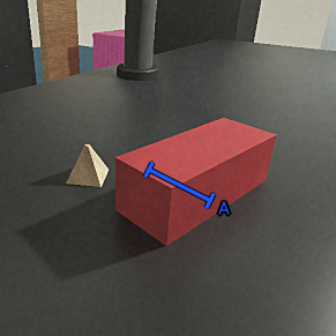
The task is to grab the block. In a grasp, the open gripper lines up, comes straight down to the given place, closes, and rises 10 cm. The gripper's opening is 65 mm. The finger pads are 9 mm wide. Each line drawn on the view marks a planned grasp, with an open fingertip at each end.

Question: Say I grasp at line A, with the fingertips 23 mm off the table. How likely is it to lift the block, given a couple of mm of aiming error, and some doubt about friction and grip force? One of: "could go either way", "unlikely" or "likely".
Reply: likely
